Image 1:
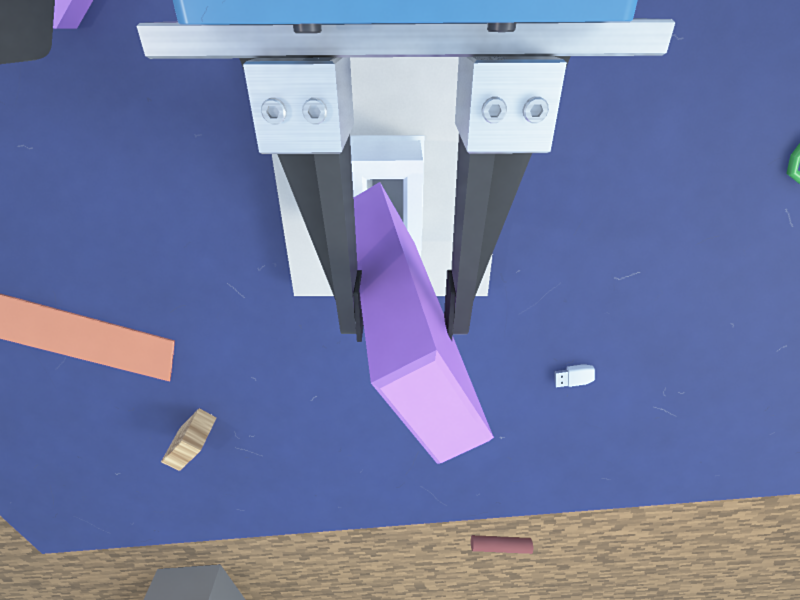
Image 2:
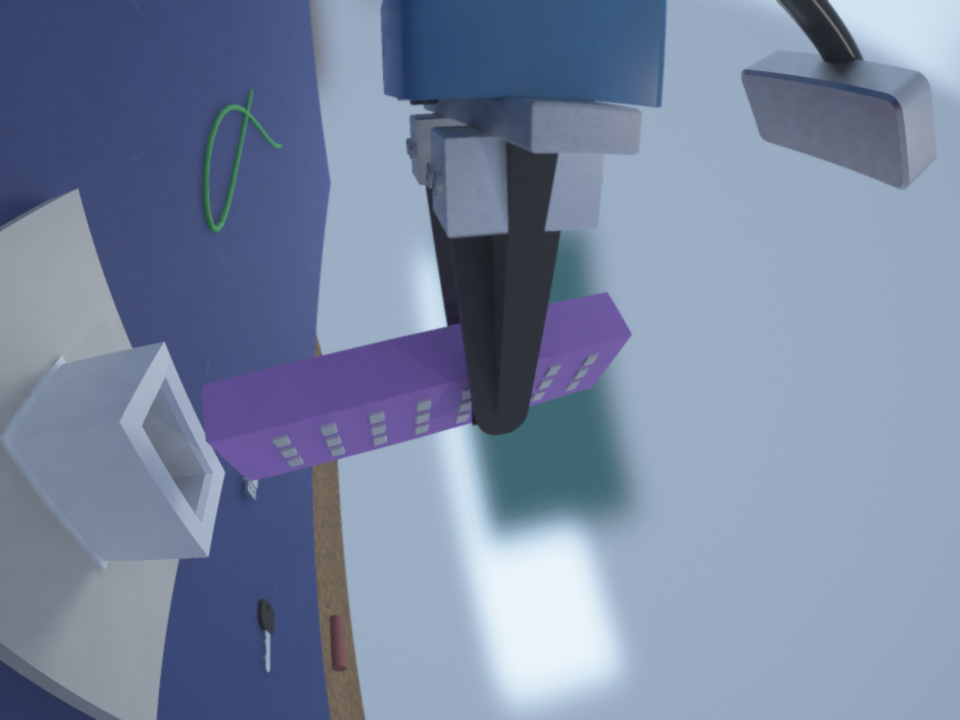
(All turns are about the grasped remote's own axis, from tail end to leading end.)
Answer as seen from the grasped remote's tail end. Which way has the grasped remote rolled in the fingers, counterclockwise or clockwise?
counterclockwise
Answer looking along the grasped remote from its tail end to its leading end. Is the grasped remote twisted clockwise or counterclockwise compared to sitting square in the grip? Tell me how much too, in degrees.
counterclockwise, 28°
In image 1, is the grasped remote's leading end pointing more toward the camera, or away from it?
away
